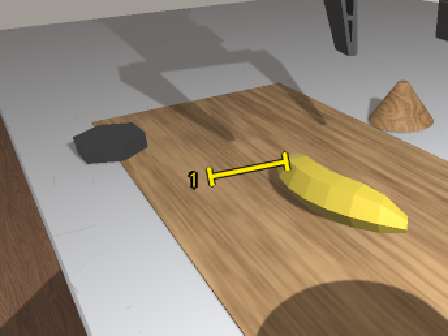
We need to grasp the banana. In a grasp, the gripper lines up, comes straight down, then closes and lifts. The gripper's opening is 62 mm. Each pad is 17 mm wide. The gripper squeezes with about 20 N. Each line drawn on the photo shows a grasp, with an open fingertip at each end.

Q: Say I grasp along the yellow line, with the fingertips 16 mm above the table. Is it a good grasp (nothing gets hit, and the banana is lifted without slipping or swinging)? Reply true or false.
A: false
